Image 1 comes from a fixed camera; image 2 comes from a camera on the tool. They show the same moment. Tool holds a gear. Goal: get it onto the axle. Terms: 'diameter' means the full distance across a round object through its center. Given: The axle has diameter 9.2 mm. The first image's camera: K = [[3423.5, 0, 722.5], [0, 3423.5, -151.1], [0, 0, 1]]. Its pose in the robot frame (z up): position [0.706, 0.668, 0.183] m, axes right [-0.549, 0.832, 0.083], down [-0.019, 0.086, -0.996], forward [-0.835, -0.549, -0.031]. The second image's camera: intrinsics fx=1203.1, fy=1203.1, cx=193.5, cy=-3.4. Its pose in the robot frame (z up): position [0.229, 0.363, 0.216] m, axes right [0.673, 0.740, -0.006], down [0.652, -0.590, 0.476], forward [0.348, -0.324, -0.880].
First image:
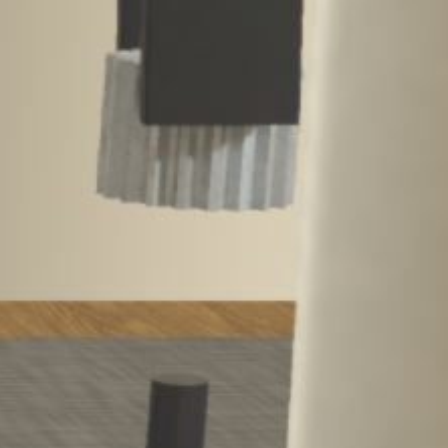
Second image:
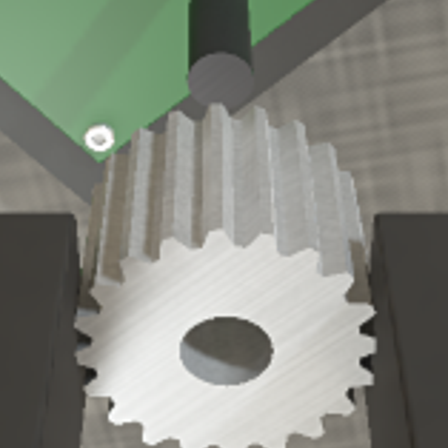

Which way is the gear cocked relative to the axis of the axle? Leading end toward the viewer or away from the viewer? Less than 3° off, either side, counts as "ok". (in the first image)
ok
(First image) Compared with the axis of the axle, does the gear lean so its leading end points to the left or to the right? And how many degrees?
0°
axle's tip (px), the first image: (180, 379)
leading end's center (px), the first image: (194, 196)
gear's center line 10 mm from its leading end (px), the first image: (199, 134)
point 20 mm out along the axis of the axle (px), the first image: (190, 254)
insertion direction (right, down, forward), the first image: [-0.08, 1.00, 0.03]
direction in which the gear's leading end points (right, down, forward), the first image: [-0.08, 1.00, 0.02]
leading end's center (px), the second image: (224, 215)
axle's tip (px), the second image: (220, 81)
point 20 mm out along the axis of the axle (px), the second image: (222, 168)
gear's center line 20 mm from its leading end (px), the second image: (226, 339)
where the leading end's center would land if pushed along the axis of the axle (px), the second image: (220, 81)
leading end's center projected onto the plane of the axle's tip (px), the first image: (180, 379)
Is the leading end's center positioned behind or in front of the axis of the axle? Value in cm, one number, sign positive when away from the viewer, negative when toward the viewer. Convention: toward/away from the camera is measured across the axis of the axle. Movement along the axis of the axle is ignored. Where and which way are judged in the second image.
0.00
